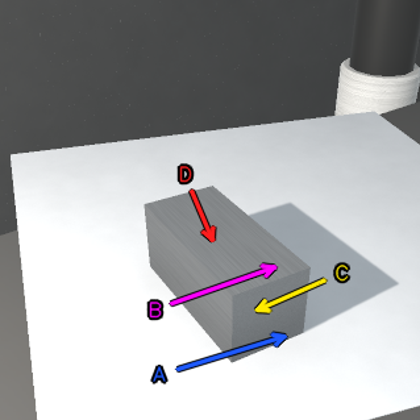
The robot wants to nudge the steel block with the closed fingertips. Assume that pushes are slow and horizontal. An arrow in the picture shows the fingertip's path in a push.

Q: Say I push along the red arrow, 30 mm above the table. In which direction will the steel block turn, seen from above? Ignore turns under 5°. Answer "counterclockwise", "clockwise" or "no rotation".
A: no rotation
